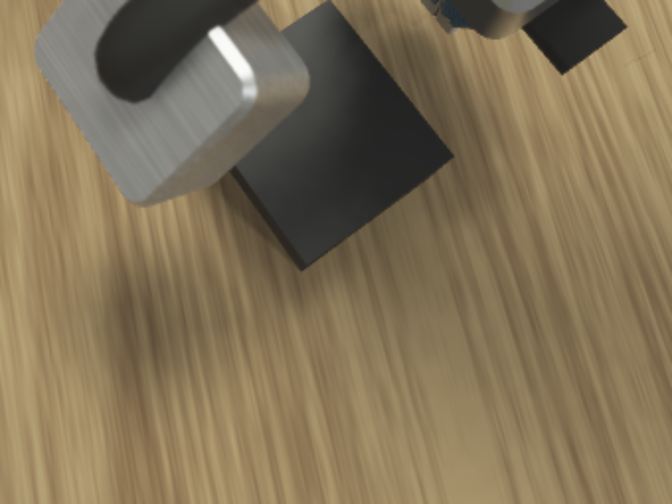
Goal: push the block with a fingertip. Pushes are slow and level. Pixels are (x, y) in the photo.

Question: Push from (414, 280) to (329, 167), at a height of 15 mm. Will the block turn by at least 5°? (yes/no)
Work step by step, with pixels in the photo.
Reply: In the photo, it goes mostly up.
The center of mass is at (314, 140).
The push's line passes through the center of mass.
Pushing up, through the center of mass, slides it with almost no turn.
Answer: no
